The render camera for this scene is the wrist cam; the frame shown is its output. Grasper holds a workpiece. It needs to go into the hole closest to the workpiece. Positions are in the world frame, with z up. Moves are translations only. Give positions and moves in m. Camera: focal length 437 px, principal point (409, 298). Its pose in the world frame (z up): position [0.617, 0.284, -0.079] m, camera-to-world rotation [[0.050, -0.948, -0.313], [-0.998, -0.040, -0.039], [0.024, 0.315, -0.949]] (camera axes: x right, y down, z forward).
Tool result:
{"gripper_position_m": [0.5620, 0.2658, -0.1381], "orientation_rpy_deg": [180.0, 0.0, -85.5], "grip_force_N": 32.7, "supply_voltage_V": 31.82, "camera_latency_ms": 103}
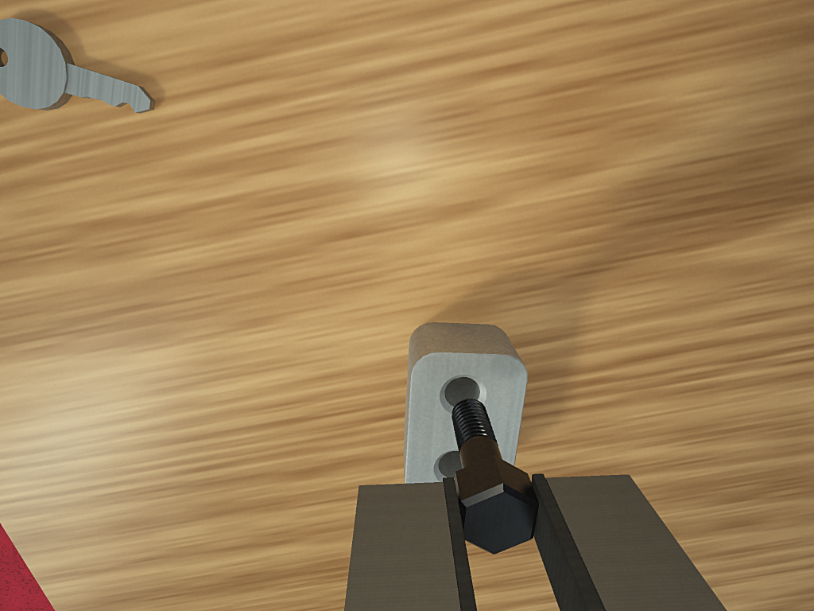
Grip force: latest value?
32.7 N
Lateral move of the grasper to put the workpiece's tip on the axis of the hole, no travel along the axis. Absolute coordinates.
[0.5608, 0.2656, -0.1381]
